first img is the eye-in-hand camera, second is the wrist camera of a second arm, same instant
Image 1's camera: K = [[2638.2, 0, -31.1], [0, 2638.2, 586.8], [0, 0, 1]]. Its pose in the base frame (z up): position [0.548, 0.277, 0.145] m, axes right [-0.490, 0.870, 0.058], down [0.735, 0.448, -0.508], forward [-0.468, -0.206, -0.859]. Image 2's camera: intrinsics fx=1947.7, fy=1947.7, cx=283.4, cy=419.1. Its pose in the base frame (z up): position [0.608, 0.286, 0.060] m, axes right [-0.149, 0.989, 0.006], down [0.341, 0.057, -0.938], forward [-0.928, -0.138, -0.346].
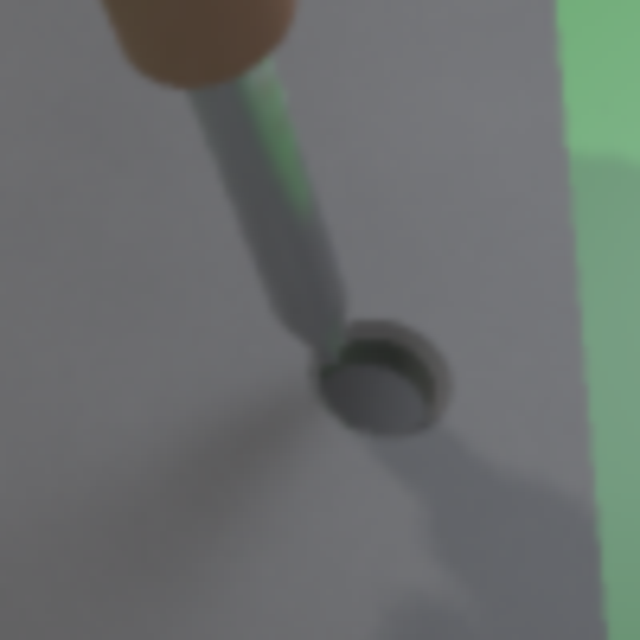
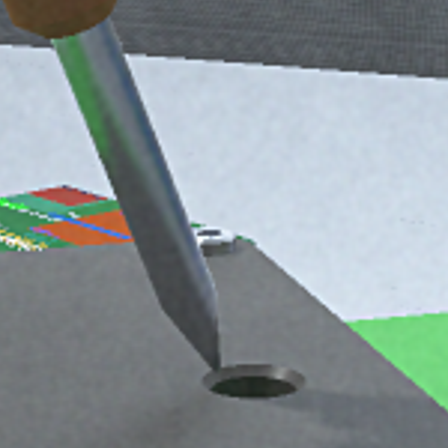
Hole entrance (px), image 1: (380, 378)
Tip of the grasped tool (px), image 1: (333, 360)
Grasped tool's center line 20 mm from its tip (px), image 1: (269, 187)
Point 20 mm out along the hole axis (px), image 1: (444, 187)
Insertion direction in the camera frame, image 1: [-0.06, 0.51, 0.86]
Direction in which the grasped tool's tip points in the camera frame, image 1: [0.31, 0.45, 0.84]
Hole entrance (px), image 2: (253, 380)
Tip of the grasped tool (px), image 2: (217, 369)
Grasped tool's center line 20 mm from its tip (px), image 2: (139, 176)
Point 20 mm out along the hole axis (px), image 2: (253, 166)
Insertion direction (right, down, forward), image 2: [-0.01, 0.94, 0.35]
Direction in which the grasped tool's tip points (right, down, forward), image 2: [0.32, 0.82, 0.48]
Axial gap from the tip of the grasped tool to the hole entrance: 1.4 mm
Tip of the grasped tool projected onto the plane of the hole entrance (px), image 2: (217, 384)
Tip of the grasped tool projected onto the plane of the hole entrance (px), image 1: (329, 372)
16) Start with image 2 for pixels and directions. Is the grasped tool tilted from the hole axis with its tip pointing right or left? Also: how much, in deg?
19° right
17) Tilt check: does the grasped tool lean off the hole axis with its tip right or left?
Right
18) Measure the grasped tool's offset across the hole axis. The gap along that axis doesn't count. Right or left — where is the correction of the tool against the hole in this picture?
Right
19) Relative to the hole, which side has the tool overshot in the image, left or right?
Left
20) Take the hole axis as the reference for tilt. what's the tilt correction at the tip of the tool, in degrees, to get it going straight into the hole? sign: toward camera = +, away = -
+10°
